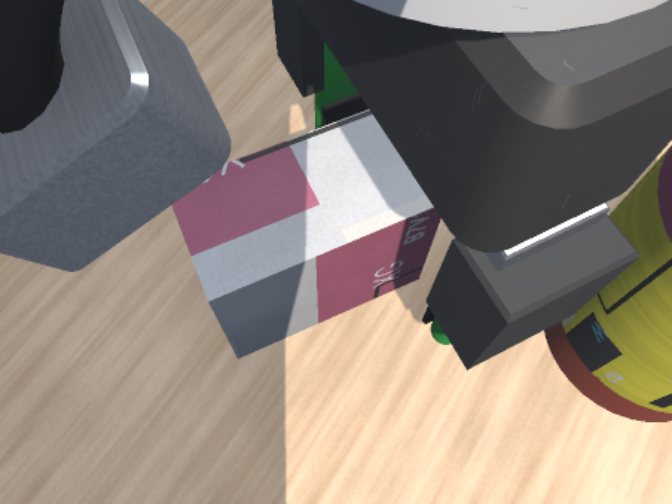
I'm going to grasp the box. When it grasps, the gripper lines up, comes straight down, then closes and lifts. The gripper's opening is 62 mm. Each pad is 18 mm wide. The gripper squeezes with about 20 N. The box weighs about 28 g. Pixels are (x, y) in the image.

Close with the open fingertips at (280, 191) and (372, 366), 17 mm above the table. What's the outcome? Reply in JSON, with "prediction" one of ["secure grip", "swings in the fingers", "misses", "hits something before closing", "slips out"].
{"prediction": "secure grip"}
